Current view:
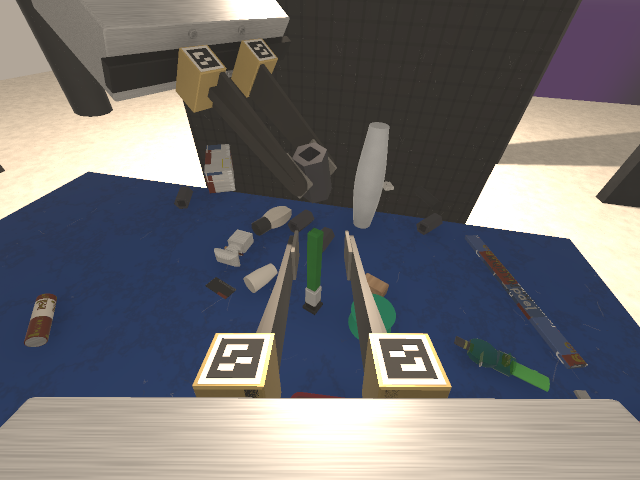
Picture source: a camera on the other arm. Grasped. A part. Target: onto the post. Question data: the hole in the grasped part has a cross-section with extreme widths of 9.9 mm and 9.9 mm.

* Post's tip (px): [315, 230]
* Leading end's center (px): [317, 192]
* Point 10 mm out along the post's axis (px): [315, 220]
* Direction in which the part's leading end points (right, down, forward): [0.13, 0.54, 0.84]
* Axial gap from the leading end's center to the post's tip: 3.46 cm
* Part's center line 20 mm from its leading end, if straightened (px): [318, 164]
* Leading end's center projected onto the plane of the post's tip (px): [315, 230]

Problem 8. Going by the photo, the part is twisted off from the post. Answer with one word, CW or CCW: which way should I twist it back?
CCW

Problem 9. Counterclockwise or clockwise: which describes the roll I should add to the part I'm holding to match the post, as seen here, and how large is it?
Counterclockwise, 15°.

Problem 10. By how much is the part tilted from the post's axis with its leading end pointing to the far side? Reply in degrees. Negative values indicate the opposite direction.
+16

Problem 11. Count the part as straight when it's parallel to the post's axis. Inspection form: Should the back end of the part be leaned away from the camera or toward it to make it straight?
The back end should be leaned 16° away from the camera.

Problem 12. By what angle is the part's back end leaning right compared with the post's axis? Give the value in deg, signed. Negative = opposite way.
-9

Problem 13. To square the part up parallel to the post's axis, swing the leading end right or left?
Left
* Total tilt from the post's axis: 19°
